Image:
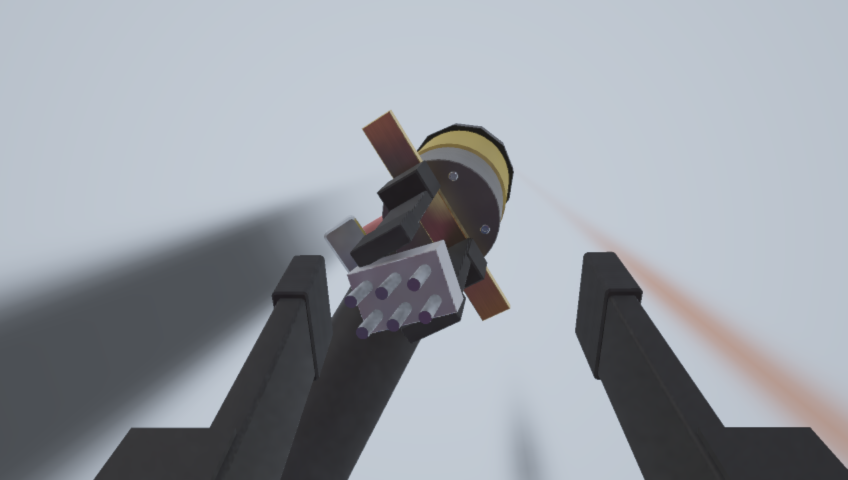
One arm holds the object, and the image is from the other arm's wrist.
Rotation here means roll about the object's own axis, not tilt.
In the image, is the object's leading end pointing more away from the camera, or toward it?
toward

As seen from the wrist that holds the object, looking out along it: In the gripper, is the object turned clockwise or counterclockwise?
counterclockwise
